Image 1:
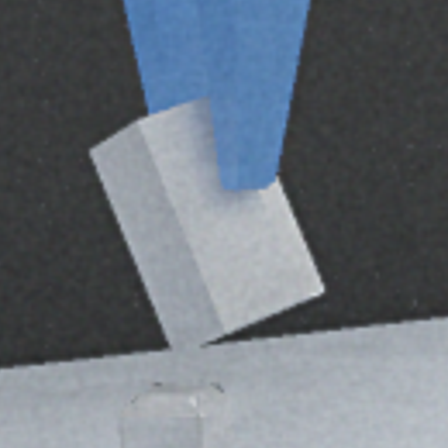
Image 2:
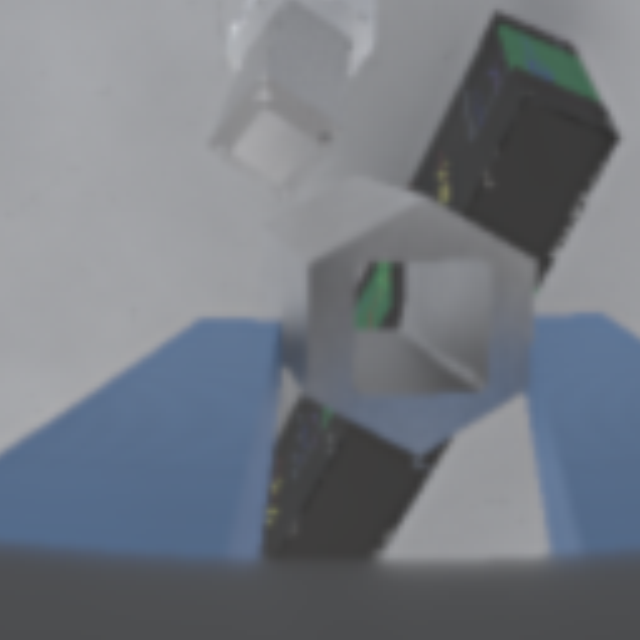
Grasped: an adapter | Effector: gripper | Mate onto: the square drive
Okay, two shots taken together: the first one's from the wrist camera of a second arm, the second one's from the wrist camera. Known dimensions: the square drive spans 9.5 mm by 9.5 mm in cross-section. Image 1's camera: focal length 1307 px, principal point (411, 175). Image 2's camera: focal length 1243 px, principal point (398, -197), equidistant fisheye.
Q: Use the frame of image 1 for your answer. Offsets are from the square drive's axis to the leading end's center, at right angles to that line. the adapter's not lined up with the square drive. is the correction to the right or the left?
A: to the left

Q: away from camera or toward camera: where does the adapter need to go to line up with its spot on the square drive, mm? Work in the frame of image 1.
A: toward camera, 10.0 mm

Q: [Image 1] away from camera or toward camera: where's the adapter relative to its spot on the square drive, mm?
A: away from camera, 10.0 mm

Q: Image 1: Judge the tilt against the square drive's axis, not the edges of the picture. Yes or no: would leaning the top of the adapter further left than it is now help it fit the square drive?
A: no

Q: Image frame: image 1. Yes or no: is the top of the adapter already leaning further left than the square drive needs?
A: yes

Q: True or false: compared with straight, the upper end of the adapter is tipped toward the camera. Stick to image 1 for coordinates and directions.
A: False
